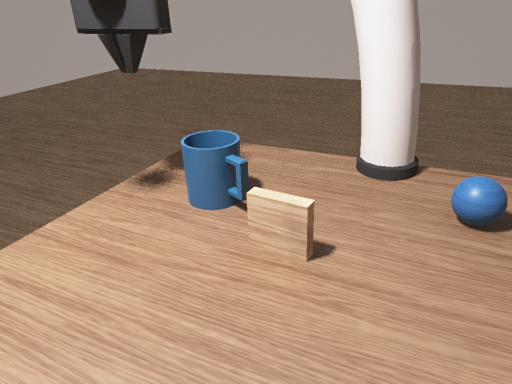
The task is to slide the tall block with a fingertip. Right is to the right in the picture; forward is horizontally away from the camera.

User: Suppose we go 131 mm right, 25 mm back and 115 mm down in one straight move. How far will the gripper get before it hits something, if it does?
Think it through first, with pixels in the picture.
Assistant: Path of the gripper's tip: (129, 72) to (237, 161)
Height above the table: 165 mm to 51 mm
After 152 mm, a finger hits the mug at (236, 136).
Answer: About 152 mm
